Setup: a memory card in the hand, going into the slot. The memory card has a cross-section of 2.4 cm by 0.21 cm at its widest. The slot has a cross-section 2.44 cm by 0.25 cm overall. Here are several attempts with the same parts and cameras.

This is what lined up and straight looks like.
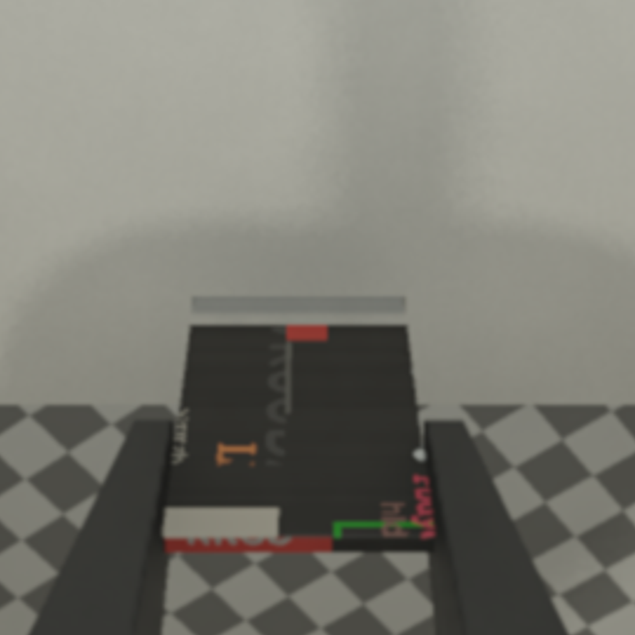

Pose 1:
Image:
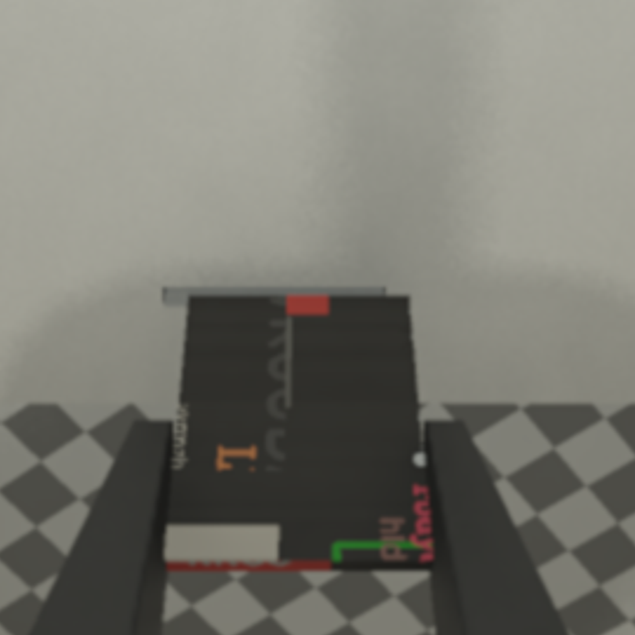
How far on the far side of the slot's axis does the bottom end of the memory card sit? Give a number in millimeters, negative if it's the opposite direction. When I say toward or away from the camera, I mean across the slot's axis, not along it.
0.1
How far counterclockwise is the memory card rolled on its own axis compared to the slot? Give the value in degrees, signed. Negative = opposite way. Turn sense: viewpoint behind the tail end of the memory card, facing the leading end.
0
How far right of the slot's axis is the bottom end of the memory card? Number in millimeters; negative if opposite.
2.7

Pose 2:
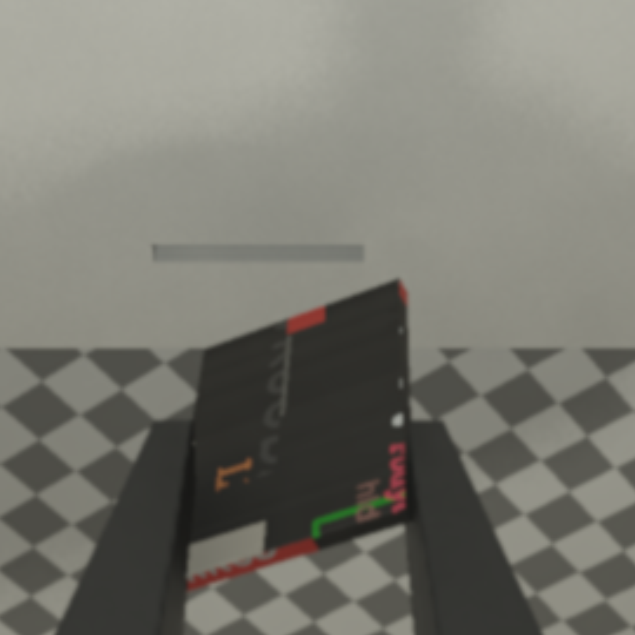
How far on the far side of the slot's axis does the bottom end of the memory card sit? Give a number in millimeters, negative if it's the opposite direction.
2.3
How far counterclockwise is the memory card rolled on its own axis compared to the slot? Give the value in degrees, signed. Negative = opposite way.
27
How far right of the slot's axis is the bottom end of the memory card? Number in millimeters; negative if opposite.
5.3

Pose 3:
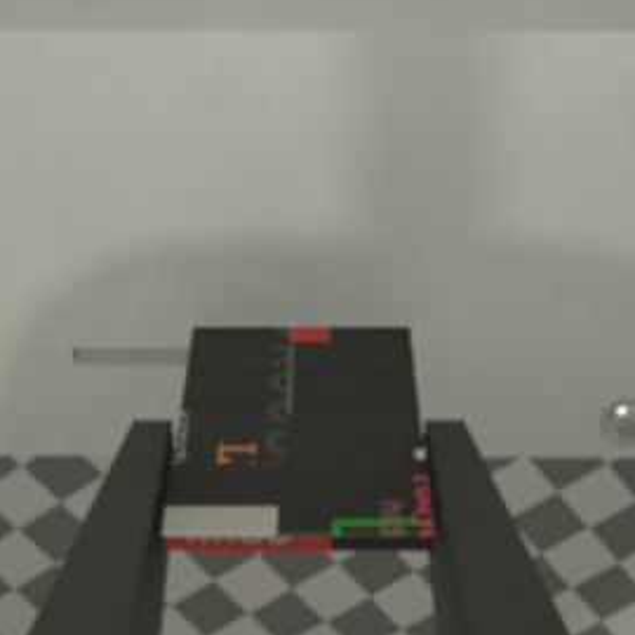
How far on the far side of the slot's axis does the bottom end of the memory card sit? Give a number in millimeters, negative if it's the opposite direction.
-5.2
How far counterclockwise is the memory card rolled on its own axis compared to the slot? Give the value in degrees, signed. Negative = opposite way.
1
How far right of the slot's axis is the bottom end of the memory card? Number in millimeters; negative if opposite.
13.3

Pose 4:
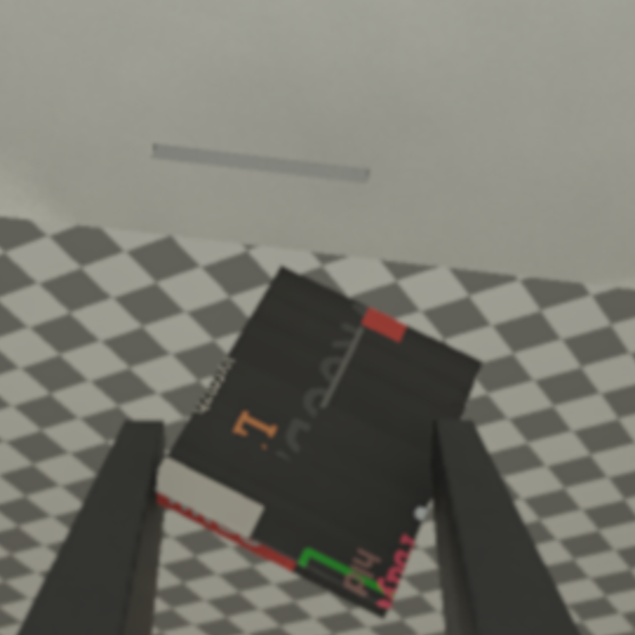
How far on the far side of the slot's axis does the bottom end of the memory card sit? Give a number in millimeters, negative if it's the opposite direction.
8.9
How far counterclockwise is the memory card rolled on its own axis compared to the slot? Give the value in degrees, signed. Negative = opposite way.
-6
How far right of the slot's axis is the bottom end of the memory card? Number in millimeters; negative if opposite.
13.6

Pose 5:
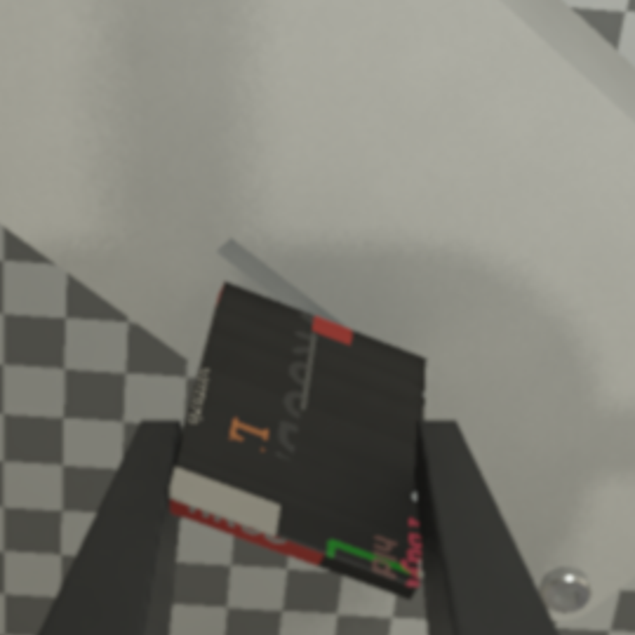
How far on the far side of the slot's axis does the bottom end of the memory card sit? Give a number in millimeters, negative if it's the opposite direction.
1.5
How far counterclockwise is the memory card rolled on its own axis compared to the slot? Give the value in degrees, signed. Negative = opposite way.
21
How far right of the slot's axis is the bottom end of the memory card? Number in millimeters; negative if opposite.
1.8

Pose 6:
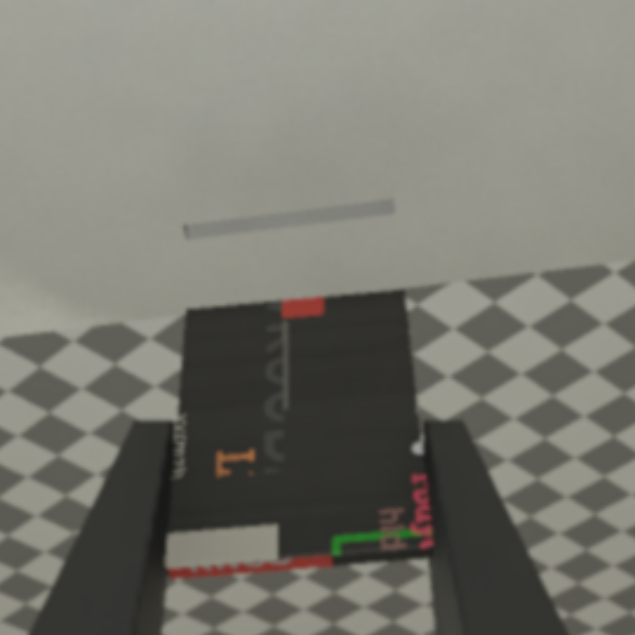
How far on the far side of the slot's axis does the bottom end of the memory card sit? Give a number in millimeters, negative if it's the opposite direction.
2.0
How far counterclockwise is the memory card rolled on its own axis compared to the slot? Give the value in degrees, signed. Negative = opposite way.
-1
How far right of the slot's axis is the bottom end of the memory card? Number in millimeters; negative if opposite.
0.4

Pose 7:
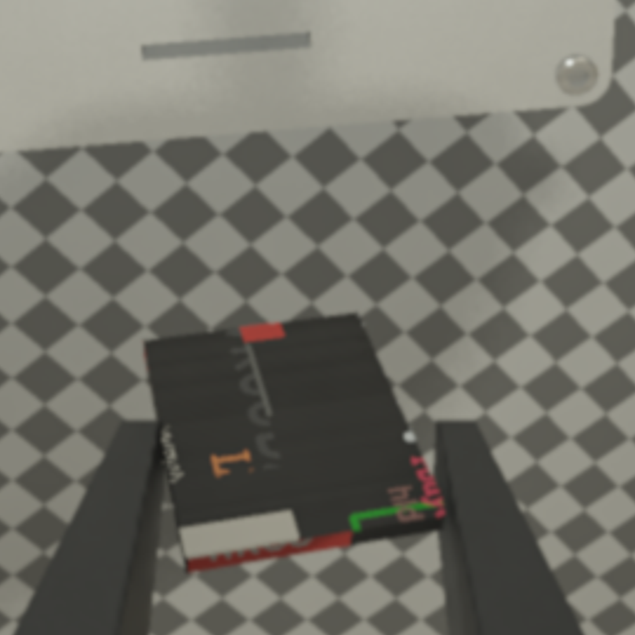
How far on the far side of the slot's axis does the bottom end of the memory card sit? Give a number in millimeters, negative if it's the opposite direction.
11.5
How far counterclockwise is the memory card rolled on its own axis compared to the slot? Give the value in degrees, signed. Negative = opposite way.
-3
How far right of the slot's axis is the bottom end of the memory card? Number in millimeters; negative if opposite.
0.3
